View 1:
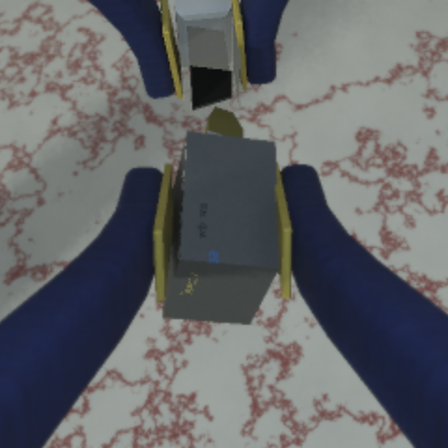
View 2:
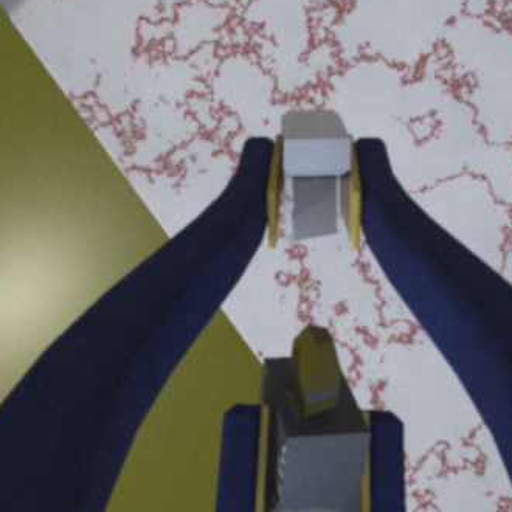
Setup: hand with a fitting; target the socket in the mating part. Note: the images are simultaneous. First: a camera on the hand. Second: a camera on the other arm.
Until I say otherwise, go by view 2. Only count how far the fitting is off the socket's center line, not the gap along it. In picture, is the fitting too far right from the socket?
Yes

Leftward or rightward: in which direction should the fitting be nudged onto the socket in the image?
Leftward

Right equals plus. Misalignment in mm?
1.3 mm

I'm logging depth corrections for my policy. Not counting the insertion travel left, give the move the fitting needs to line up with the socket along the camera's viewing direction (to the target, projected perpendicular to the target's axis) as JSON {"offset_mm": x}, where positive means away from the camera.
{"offset_mm": 12.5}

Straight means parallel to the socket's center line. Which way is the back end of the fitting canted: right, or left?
It's canted left.
